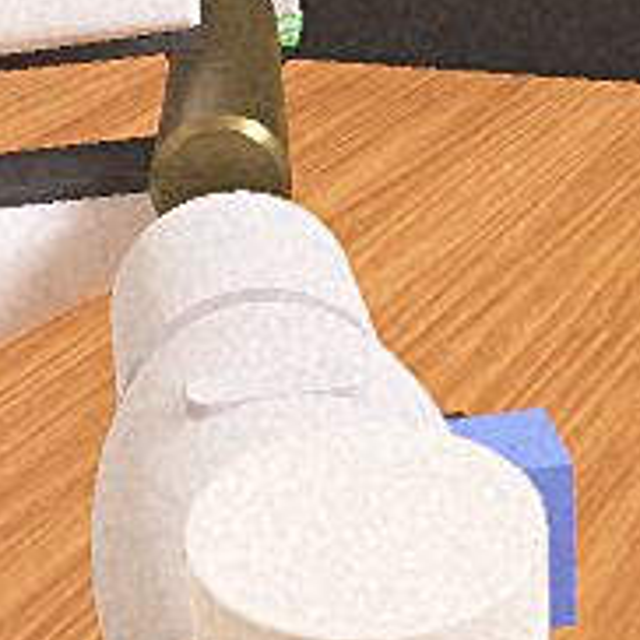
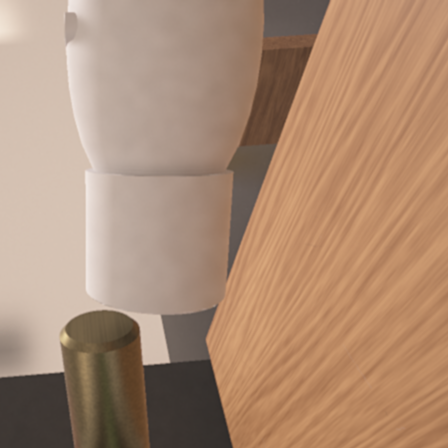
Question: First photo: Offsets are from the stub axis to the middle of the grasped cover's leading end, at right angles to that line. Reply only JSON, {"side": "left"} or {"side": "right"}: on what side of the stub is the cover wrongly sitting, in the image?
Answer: {"side": "right"}
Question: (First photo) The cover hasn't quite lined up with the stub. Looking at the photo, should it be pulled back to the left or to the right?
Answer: It should be pulled back to the left.
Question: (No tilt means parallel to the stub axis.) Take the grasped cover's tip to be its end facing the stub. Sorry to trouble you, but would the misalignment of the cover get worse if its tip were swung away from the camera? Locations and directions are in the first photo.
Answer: No
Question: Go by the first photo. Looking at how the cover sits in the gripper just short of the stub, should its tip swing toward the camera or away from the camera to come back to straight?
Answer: Its tip should swing 6° away from the camera.
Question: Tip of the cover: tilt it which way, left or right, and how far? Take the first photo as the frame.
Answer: 6° to the right
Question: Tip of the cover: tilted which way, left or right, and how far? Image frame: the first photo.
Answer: 6° to the left
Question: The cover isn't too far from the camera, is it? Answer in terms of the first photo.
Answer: Yes, it is.
